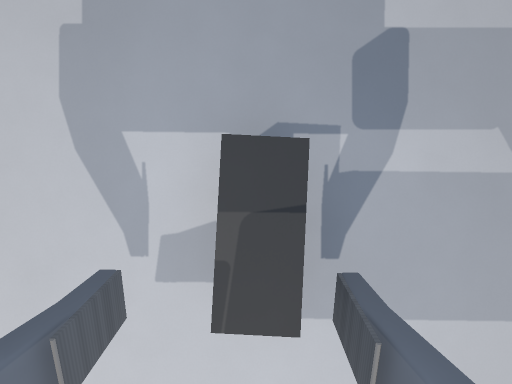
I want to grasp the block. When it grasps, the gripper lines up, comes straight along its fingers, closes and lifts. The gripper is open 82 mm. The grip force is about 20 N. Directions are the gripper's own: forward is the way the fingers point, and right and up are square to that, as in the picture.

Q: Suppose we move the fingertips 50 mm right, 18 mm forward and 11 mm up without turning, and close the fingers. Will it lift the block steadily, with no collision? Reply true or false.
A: false

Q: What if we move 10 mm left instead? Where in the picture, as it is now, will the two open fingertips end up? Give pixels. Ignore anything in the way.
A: (98, 293) and (308, 296)

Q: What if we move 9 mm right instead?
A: (147, 294) and (357, 297)

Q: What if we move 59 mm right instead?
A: (274, 296) and (485, 298)

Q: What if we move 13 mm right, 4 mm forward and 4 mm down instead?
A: (161, 296) and (361, 299)
